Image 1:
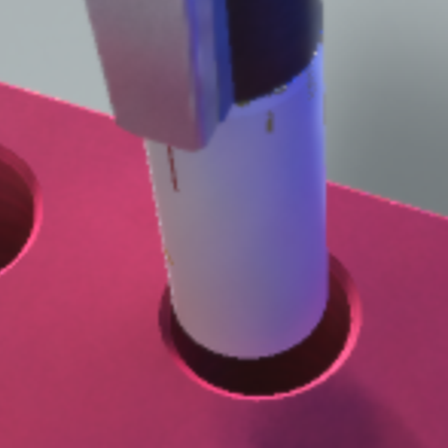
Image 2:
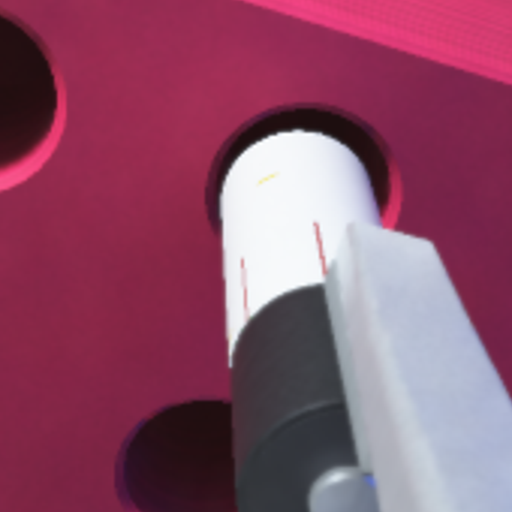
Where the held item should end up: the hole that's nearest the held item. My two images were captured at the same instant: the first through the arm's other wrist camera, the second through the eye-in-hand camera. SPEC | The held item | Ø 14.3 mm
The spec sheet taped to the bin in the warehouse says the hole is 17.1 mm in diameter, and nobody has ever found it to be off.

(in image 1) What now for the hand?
It's lined up and straight, so push it straight in.
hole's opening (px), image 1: [260, 313]
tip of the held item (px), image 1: [250, 295]
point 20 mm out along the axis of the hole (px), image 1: [248, 169]
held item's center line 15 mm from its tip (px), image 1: [239, 187]
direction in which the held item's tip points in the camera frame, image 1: [0.01, 0.41, 0.91]
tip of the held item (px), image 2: [297, 201]
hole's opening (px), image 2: [304, 196]
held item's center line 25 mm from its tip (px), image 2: [317, 321]
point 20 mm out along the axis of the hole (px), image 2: [321, 286]
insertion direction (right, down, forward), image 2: [-0.13, -0.44, 0.89]
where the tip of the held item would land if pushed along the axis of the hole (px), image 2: [295, 192]
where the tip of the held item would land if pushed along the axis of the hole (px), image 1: [251, 309]
